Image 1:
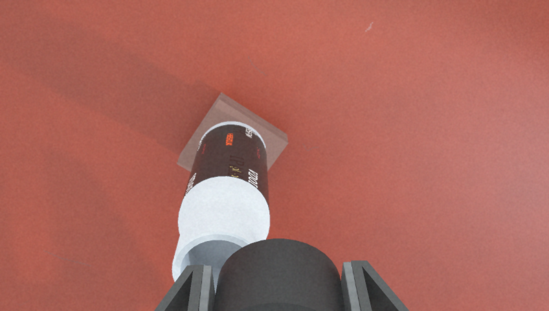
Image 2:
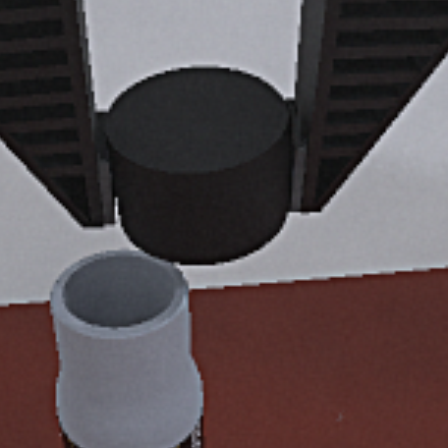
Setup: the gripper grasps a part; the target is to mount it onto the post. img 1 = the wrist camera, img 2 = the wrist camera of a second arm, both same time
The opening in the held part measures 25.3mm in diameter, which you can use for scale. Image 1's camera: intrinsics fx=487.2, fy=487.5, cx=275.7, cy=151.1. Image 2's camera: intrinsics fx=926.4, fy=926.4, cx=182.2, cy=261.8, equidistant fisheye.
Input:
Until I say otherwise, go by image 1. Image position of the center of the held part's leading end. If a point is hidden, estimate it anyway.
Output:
[279, 286]

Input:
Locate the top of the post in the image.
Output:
[218, 272]

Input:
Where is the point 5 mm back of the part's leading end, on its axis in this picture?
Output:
[279, 302]

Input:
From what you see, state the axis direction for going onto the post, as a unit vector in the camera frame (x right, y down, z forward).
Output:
[-0.04, -0.38, 0.92]

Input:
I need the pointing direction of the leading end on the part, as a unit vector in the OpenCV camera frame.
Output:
[0.02, -0.48, 0.88]

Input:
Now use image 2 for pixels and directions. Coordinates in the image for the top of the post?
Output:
[118, 289]

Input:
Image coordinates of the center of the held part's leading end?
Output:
[203, 207]

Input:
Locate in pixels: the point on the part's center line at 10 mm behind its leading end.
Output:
[199, 160]

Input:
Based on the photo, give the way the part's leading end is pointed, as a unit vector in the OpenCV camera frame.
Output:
[0.08, 0.71, 0.70]

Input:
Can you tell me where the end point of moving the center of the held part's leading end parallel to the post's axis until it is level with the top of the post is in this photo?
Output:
[204, 266]

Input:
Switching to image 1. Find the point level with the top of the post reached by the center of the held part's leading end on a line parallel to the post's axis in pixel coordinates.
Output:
[277, 255]

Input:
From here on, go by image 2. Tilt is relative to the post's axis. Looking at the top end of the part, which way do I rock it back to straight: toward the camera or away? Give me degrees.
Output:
Away from the camera, 6°

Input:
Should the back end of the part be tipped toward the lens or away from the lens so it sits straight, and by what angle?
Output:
Away from the lens, 6°

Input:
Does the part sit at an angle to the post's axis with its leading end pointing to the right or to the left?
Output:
Right

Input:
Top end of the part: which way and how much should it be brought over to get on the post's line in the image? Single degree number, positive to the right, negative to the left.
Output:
3°

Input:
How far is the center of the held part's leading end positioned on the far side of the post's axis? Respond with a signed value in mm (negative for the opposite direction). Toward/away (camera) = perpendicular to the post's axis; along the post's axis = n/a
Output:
5.0
